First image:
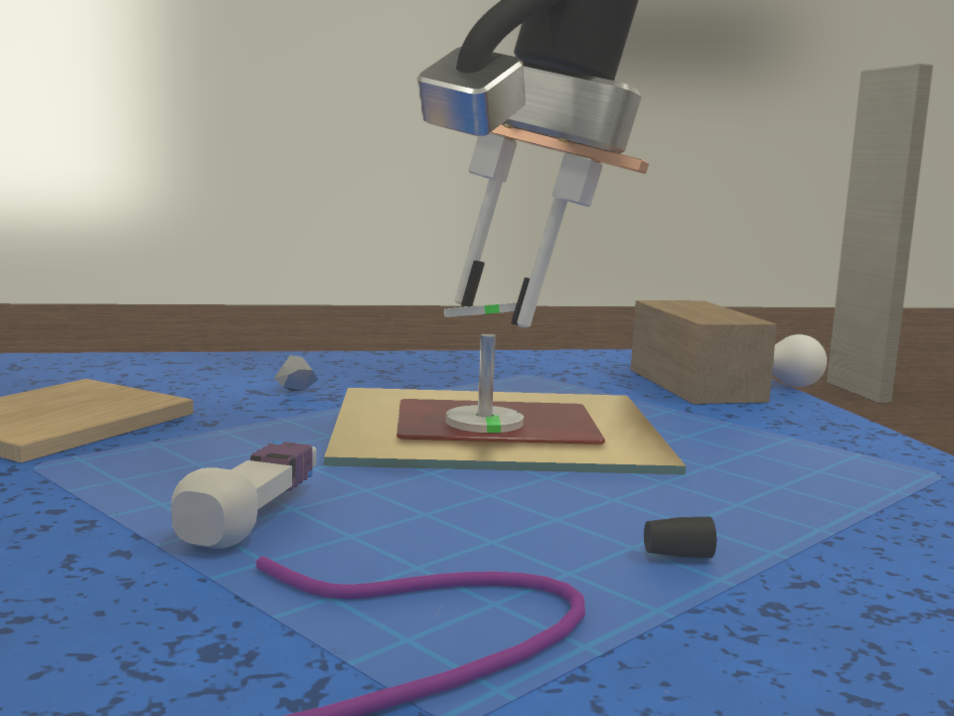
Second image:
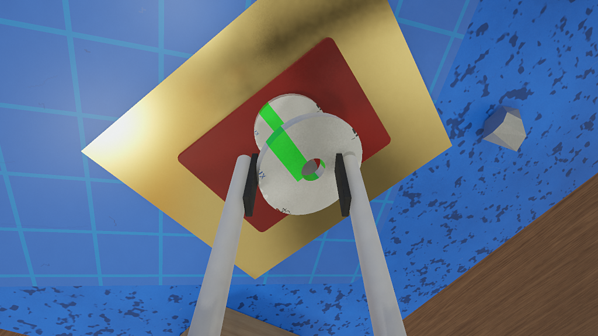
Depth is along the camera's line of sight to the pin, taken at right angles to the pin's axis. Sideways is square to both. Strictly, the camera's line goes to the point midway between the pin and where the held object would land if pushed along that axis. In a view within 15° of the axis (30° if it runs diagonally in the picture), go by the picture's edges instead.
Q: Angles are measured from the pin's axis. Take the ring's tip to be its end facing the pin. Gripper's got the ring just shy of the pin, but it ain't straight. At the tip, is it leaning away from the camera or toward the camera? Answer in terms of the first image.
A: Toward

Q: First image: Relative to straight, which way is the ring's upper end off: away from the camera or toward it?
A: Its upper end is off away from the camera.

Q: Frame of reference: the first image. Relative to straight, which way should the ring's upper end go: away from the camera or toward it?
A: Its upper end should go toward the camera.

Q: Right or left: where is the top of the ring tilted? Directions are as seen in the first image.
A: left

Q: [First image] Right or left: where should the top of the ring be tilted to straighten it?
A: right

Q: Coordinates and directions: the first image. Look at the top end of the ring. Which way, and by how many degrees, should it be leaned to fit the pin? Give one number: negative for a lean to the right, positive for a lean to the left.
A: -7°

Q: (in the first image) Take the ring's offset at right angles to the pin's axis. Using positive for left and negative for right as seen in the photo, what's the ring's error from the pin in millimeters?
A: +2.3 mm

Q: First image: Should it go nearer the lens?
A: No

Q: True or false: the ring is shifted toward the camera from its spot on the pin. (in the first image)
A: True
